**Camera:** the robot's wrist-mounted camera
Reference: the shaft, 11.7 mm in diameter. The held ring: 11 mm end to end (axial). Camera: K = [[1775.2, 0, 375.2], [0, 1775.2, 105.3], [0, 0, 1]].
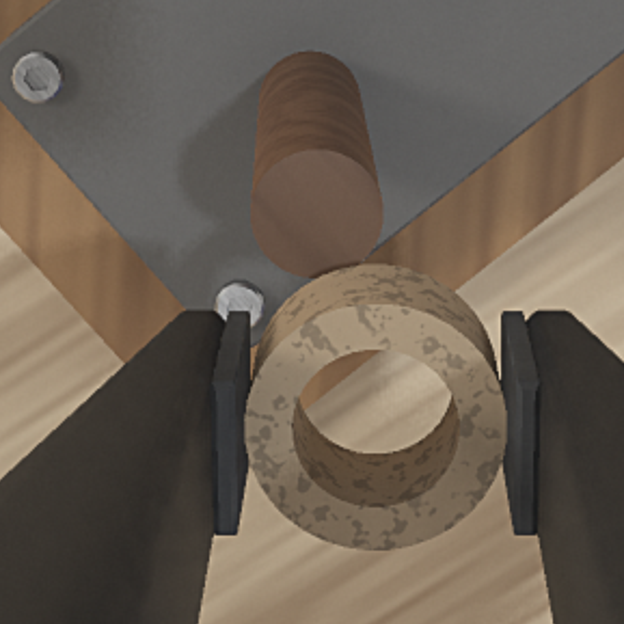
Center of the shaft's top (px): (317, 214)
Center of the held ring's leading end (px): (375, 380)
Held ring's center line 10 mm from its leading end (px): (375, 424)
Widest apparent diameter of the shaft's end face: 133 px
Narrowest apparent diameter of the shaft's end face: 128 px
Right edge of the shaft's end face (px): (383, 207)
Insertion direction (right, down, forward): [-0.05, -0.20, 0.98]
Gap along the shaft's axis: 2.2 mm
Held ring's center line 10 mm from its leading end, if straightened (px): (381, 423)
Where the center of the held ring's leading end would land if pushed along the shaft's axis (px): (374, 371)
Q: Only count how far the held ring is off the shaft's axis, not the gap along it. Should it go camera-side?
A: Yes.
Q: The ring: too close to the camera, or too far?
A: Too far
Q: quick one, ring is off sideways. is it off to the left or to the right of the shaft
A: to the right
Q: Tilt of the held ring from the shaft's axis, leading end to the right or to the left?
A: Right
